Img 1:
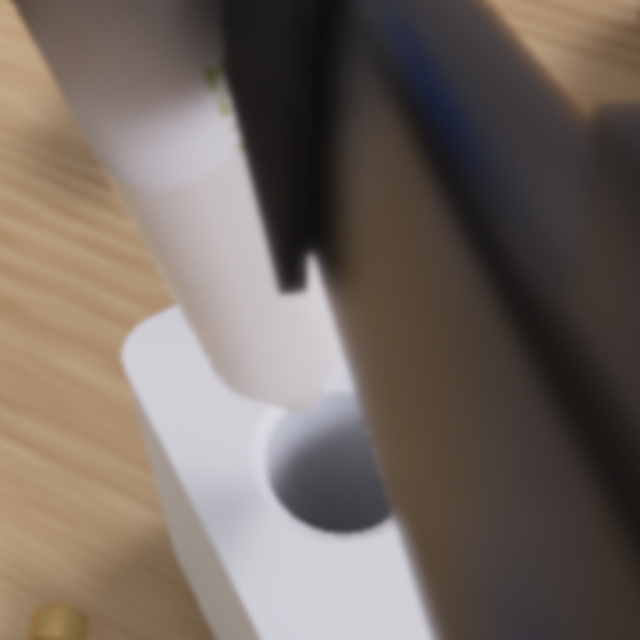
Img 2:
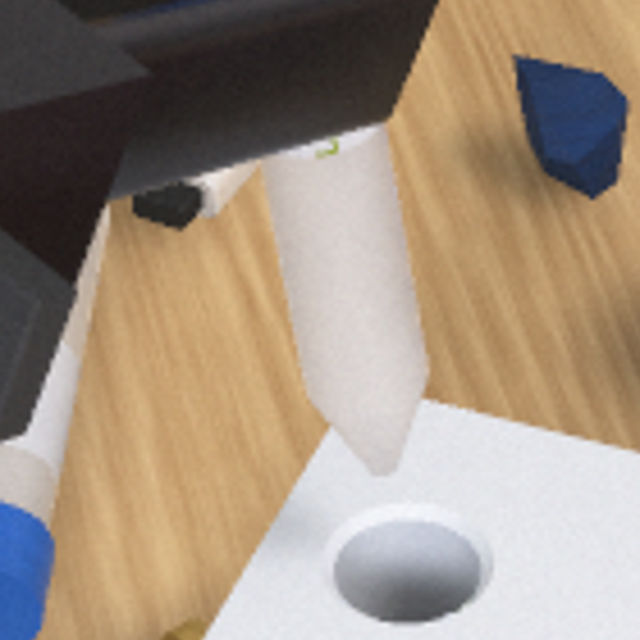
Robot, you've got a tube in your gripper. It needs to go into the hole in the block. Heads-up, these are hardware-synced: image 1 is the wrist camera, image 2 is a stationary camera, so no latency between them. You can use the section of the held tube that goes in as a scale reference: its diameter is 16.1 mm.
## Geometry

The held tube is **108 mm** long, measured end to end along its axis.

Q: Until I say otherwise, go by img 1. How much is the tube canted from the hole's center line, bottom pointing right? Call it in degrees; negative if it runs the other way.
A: +10
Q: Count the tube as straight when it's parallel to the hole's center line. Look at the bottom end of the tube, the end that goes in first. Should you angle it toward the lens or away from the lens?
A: toward
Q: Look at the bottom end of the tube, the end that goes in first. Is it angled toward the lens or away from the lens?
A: away
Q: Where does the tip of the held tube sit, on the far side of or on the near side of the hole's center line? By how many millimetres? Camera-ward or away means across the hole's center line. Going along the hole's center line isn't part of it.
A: near side, 1 mm
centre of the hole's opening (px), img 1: [339, 453]
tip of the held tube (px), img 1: [303, 397]
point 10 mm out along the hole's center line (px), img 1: [336, 413]
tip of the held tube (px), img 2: [383, 467]
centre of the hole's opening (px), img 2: [407, 562]
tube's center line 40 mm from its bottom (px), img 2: [335, 213]
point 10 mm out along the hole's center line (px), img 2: [407, 508]
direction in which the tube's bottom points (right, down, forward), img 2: [0.12, 0.83, 0.54]
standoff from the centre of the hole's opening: 15 mm
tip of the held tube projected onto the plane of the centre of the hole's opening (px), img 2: [384, 549]
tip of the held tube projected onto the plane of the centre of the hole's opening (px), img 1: [309, 459]
